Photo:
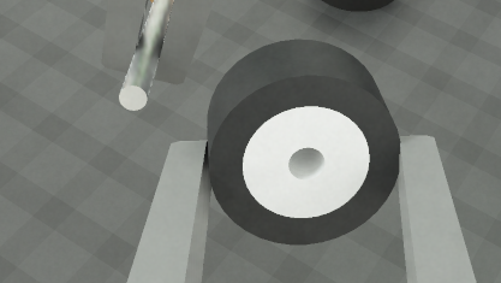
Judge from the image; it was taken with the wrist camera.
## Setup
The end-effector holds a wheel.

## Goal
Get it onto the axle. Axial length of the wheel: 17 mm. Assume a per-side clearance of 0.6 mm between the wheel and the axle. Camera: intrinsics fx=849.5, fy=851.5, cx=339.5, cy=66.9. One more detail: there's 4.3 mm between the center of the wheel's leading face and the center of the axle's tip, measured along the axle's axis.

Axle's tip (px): (133, 98)
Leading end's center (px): (295, 119)
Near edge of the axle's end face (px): (134, 85)
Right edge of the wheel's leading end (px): (380, 126)
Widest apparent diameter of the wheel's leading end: 176 px
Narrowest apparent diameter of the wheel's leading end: 155 px
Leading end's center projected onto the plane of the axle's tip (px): (295, 109)
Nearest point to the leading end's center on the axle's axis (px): (129, 108)

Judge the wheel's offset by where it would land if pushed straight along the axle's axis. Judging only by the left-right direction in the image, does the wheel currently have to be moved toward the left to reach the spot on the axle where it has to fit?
Yes

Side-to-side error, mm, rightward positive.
31.3 mm

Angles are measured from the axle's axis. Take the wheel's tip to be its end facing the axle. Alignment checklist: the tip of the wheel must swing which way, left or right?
right
